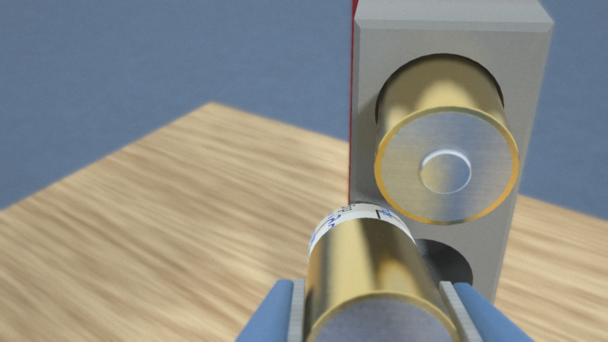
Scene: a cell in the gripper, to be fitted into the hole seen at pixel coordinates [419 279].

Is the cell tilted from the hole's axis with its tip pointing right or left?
left

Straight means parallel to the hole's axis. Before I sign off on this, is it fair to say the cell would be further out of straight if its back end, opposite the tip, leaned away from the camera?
No

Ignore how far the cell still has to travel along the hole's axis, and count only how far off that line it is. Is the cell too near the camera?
Yes

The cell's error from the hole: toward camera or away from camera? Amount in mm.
Toward camera, 14.1 mm.
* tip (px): (361, 253)
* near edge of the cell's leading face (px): (359, 203)
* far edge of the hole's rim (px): (417, 316)
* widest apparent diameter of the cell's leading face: 106 px
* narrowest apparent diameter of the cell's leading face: 99 px
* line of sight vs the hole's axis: 42.5°
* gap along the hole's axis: 7.4 mm
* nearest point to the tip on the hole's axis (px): (420, 299)
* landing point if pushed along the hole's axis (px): (363, 235)
